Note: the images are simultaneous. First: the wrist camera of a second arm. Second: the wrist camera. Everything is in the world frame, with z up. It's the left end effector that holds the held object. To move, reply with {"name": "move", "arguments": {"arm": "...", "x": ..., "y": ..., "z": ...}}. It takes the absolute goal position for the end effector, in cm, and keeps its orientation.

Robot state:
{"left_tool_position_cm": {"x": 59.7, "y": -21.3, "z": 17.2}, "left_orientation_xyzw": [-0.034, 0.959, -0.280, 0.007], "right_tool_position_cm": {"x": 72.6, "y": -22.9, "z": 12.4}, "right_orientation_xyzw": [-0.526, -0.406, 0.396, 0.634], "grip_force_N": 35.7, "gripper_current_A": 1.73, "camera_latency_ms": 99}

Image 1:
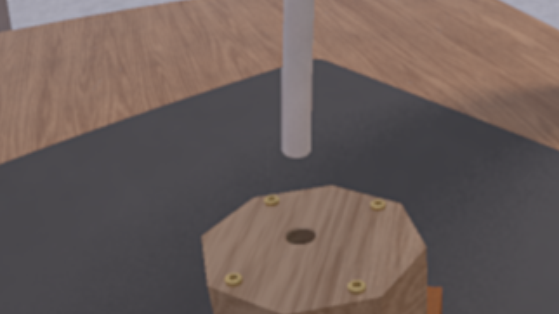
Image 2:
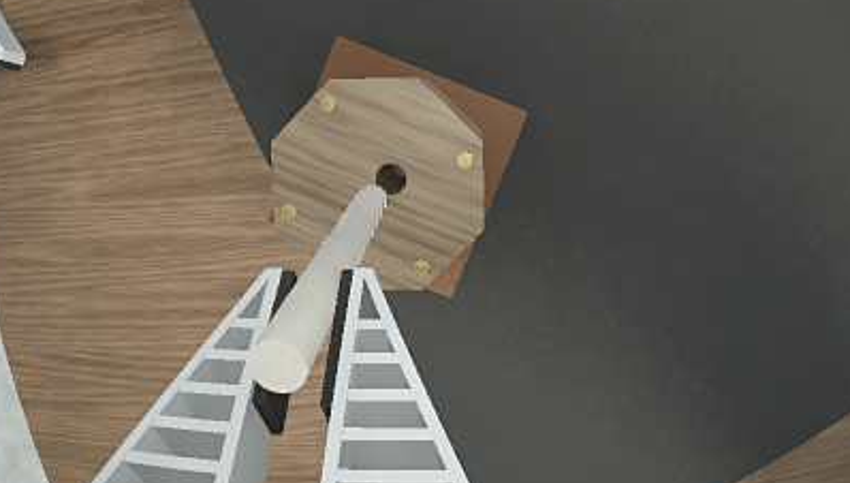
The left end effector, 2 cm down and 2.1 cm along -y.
{"name": "move", "arguments": {"arm": "left", "x": 59.7, "y": -23.4, "z": 15.2}}
